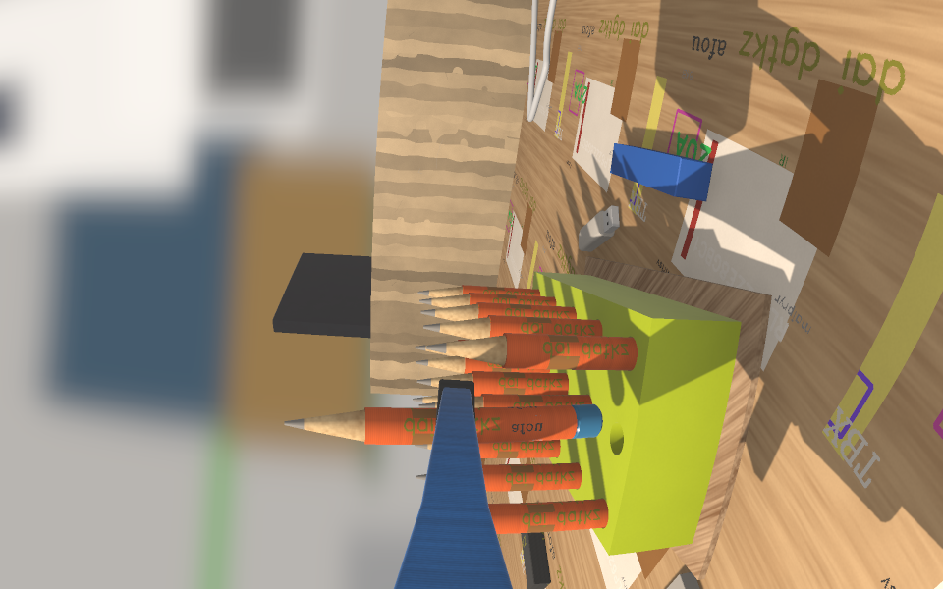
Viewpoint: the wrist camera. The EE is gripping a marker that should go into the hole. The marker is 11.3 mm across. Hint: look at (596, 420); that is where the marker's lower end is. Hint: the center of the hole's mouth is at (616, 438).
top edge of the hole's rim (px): (616, 422)
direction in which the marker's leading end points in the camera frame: [0.97, 0.05, 0.24]
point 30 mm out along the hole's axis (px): (535, 440)
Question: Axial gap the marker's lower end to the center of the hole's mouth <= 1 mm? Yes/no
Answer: no
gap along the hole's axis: 0.010 m
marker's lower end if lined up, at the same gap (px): (590, 439)
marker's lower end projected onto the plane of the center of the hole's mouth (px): (622, 419)
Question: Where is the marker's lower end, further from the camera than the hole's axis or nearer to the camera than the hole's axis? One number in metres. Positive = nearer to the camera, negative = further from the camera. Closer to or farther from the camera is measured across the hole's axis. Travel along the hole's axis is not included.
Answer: 0.005
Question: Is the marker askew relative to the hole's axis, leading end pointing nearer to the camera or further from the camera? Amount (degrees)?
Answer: 5.8° further
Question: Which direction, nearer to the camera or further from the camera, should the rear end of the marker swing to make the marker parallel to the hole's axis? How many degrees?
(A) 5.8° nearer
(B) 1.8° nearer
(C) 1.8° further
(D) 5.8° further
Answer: D
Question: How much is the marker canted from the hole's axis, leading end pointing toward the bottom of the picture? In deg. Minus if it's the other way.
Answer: -2.2
